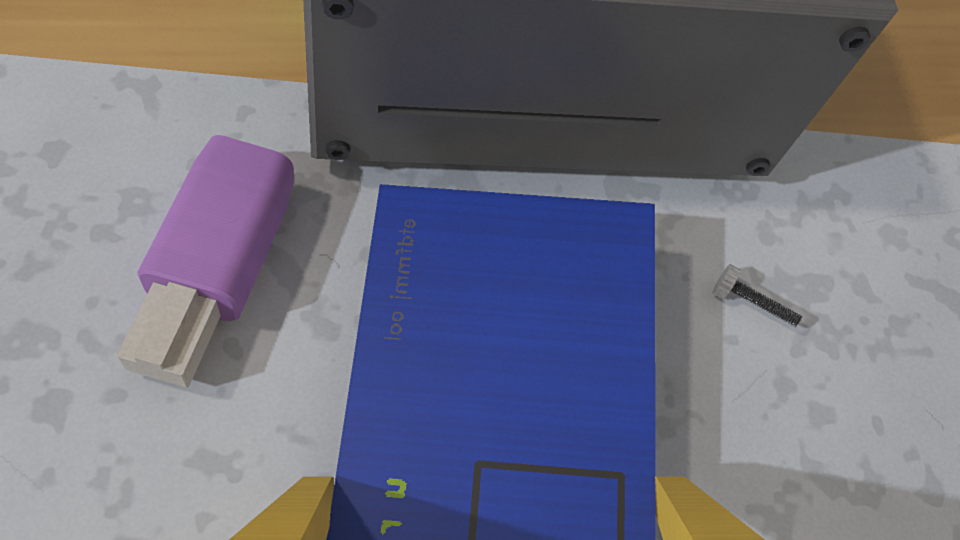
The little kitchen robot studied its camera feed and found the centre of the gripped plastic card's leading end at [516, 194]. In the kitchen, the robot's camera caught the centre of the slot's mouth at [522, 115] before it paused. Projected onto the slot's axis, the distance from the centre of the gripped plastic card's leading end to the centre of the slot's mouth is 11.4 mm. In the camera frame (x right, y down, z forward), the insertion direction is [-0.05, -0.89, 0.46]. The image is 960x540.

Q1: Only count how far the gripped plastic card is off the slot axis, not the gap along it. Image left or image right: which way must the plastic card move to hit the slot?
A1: Image right
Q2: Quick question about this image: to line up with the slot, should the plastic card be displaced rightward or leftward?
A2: It should be displaced rightward.
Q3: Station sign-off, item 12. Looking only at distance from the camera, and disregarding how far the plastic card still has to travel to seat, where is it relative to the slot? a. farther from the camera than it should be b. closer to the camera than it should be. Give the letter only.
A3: a
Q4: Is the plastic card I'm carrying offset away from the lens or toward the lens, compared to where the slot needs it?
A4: It's offset away from the lens.
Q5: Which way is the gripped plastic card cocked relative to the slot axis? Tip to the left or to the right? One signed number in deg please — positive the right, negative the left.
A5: 8
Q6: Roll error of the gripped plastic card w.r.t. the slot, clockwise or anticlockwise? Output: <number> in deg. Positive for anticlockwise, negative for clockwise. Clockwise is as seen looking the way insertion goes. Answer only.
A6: 8
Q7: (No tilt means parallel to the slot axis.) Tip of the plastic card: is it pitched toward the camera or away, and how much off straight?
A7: Toward, 2°
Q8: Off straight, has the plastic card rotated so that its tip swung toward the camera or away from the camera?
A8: Toward the camera
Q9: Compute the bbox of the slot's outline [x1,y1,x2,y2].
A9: [378, 105, 661, 125]
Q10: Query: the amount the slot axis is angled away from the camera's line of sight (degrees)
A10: 53
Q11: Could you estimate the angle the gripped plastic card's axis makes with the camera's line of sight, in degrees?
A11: 60
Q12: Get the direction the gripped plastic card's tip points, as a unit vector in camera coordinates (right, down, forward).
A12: [0.08, -0.91, 0.41]
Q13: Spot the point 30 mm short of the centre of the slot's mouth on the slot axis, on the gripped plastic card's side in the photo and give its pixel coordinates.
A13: [535, 252]
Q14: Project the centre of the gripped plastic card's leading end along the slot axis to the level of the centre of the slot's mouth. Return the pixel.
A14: [512, 146]
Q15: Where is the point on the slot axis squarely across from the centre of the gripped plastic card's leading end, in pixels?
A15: [527, 165]
